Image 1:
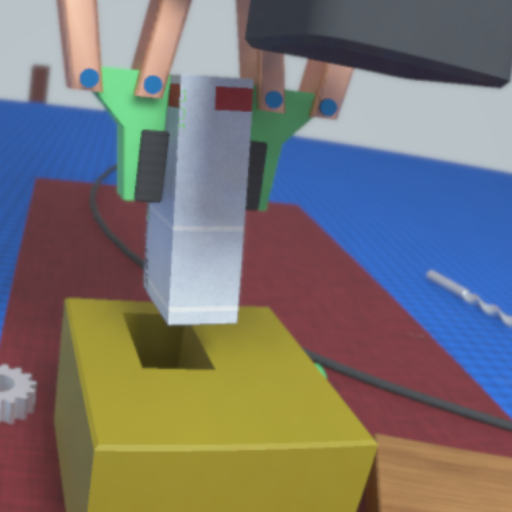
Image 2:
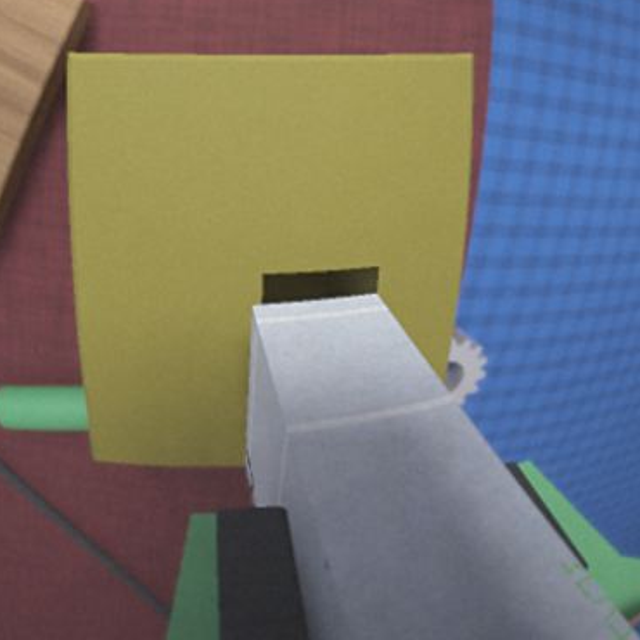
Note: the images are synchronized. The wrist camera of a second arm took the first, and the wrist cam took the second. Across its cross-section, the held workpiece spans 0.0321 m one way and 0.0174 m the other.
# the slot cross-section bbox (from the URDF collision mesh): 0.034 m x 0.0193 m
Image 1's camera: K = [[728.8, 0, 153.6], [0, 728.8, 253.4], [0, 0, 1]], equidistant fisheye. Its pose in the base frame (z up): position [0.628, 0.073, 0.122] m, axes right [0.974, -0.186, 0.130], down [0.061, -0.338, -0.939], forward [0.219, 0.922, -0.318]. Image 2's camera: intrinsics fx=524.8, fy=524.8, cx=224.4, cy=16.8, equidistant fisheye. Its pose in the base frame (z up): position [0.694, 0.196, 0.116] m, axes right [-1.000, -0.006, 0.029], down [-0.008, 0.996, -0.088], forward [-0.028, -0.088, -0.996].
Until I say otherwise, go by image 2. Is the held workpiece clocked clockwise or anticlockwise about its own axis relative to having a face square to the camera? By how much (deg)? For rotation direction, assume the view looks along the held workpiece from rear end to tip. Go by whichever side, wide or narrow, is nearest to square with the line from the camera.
Clockwise, 18.5°

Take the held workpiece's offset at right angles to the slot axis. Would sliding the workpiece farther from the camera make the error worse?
No

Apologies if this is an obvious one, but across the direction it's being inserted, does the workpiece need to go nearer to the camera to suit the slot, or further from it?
further

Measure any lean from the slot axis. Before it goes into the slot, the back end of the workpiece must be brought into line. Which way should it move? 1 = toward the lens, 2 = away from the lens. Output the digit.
1

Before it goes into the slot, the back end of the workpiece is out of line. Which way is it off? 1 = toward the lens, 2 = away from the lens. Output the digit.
2

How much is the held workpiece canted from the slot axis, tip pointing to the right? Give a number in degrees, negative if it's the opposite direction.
-1.6

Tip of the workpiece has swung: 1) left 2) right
1
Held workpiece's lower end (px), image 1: [187, 304]
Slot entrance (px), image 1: [166, 339]
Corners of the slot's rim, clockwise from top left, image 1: [122, 312], [186, 315], [215, 370], [142, 368]
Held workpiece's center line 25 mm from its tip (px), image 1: [192, 211]
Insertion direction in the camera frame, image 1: [-0.13, 0.94, 0.32]
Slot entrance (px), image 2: [316, 357]
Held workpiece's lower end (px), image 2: [307, 386]
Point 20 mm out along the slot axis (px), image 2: [342, 427]
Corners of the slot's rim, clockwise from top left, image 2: [262, 273], [379, 265], [361, 424], [256, 433]
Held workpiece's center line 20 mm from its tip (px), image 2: [343, 482]
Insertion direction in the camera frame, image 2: [-0.03, 0.09, 1.00]
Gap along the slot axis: 11.6 mm
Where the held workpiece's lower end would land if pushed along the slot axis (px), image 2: [295, 349]
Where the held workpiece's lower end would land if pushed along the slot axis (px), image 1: [180, 343]
